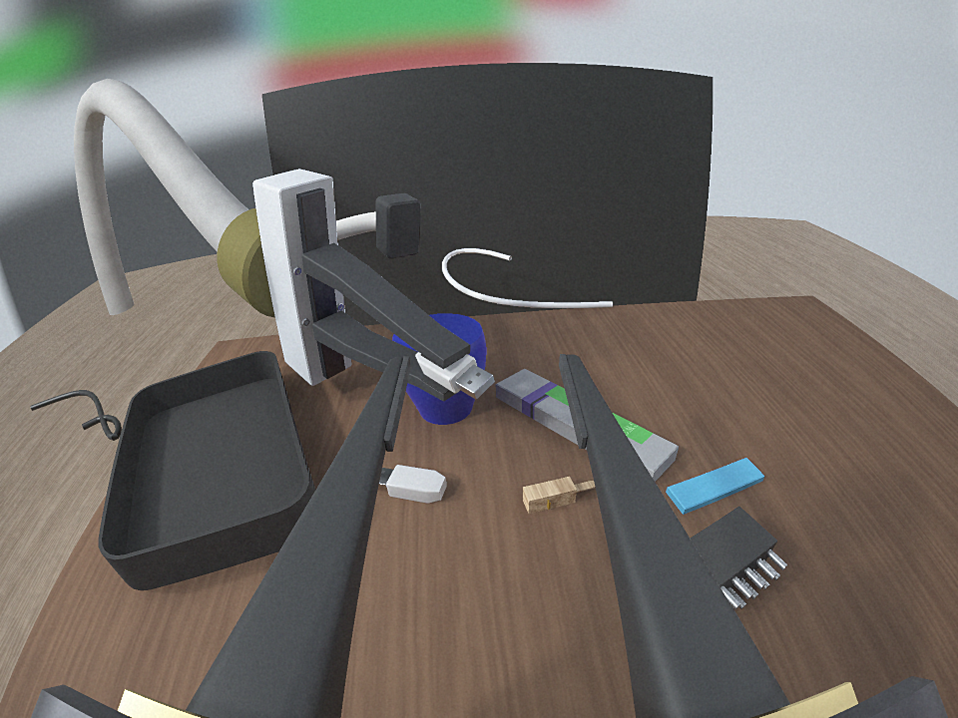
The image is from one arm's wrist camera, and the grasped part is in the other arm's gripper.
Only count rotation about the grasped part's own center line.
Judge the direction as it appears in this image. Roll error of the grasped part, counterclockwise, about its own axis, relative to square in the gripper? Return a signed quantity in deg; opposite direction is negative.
18
